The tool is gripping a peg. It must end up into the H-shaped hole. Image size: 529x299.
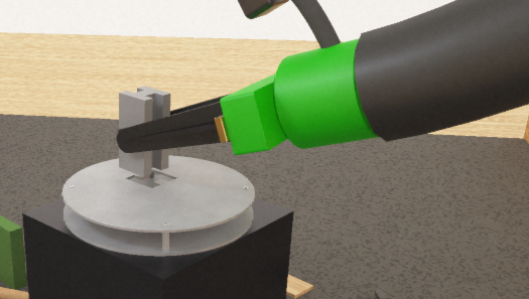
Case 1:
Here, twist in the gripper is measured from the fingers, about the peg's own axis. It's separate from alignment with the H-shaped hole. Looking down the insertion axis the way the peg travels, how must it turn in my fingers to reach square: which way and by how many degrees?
Counterclockwise, 9.8 degrees

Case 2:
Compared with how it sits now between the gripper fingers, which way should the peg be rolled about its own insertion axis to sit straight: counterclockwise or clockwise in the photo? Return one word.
counterclockwise

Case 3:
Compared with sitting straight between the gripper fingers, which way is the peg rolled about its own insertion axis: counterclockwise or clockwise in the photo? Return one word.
clockwise

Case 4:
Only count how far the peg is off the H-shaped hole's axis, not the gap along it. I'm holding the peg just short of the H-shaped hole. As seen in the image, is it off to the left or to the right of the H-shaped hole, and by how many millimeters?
To the left, 7.0 mm
